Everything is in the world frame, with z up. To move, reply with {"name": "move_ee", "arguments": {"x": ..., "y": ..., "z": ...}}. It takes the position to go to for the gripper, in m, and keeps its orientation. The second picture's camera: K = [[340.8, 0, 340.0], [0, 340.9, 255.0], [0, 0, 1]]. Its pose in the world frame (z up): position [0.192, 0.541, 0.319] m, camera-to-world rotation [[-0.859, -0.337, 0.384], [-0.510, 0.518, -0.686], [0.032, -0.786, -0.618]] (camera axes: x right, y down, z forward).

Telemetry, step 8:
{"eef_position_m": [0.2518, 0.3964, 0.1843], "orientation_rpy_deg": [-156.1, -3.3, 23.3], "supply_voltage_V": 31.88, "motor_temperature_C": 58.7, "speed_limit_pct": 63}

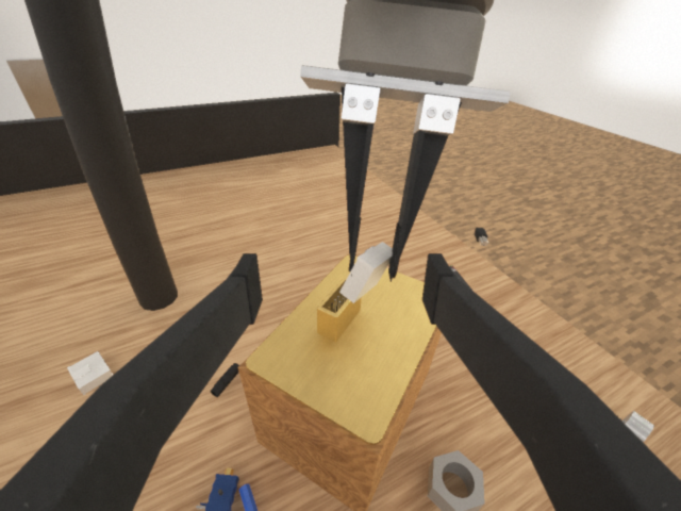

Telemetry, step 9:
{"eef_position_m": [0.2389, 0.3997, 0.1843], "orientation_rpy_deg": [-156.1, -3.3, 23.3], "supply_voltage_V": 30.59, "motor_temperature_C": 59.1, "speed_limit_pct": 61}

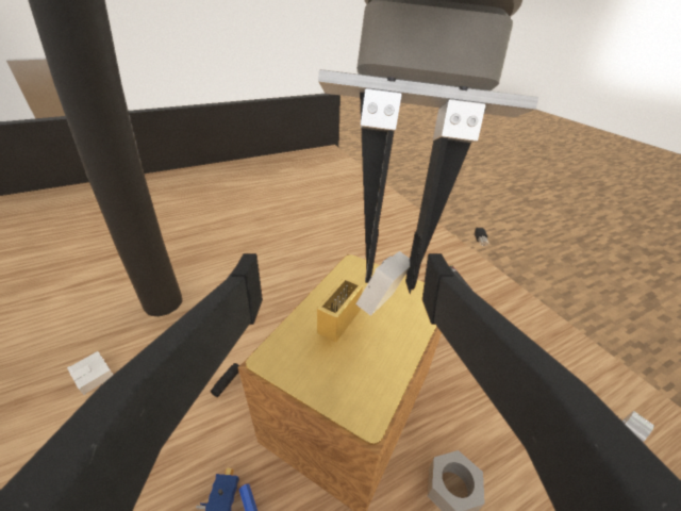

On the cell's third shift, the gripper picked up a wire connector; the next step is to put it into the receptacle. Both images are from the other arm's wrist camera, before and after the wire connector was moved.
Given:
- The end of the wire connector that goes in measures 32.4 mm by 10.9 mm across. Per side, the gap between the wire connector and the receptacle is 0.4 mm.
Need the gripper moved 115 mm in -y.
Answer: {"name": "move_ee", "arguments": {"x": 0.2389, "y": 0.2847, "z": 0.1843}}
